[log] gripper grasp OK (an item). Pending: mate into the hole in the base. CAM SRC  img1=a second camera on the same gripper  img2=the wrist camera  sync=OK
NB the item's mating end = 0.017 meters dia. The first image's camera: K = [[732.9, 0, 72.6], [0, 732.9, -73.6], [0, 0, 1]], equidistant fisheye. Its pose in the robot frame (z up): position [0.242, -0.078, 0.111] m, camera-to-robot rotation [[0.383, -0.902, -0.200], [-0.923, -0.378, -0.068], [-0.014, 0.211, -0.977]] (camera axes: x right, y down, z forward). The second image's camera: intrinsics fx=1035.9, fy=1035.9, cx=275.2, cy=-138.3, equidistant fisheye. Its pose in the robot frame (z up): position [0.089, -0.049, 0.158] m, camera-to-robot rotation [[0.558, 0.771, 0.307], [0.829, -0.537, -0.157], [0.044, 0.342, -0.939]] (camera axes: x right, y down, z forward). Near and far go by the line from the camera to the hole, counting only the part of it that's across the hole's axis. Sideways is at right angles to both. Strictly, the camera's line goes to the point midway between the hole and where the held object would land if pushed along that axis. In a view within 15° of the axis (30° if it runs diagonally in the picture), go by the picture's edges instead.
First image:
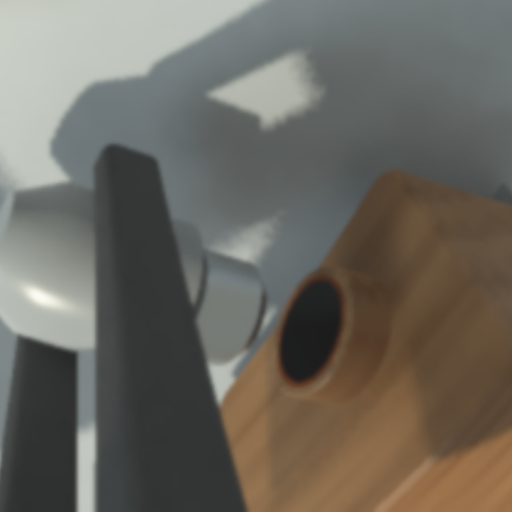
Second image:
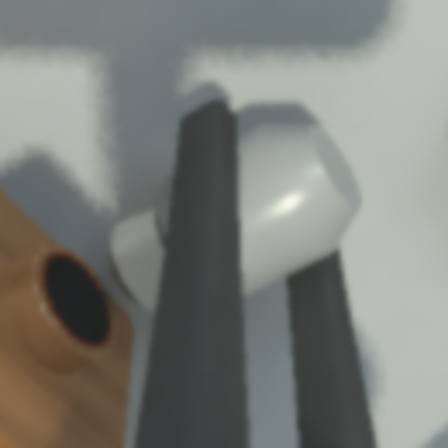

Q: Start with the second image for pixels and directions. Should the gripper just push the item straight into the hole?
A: Yes. It's lined up and straight, so push it straight in.
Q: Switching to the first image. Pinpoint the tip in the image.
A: (245, 316)
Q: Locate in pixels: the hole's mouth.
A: (309, 330)
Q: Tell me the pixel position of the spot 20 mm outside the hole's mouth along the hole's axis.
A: (199, 304)
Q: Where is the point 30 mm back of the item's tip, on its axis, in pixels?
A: (63, 264)
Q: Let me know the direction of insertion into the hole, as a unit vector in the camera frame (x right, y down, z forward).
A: [0.92, 0.38, 0.07]
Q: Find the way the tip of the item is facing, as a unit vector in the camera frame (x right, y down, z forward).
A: [0.92, 0.38, 0.07]
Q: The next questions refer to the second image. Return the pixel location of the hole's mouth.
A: (77, 300)
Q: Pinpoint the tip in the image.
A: (131, 274)
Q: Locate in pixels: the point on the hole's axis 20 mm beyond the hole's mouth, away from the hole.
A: (169, 253)
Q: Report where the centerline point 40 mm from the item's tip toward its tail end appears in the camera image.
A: (333, 168)
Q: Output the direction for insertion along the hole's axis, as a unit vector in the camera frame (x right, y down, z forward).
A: [-0.83, 0.54, 0.16]
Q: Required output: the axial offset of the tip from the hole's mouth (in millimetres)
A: 11.9 mm
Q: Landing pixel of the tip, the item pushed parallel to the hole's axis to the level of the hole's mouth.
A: (77, 300)
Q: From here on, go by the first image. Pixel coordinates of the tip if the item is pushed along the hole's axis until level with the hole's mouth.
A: (309, 331)
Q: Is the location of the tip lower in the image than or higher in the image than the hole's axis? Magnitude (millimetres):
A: lower, 0.1 mm
